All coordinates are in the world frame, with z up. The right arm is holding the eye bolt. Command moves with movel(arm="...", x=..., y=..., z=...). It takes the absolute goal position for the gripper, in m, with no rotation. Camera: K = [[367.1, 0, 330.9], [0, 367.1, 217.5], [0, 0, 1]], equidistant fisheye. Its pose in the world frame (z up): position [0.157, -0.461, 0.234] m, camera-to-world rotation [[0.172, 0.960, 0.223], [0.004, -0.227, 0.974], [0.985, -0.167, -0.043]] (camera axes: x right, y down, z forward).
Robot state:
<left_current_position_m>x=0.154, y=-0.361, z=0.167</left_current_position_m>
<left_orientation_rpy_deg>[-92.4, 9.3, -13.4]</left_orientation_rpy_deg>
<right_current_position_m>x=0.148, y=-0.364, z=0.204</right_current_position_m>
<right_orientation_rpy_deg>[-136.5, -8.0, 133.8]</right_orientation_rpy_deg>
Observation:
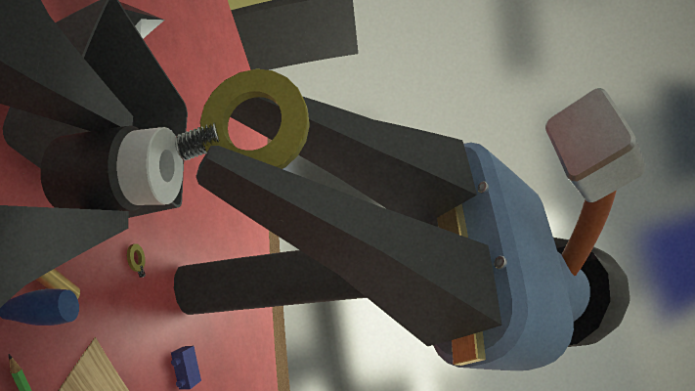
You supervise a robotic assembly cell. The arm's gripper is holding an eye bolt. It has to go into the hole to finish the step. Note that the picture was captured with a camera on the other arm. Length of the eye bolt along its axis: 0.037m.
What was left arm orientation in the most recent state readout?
[-92.4, 9.3, -13.4]
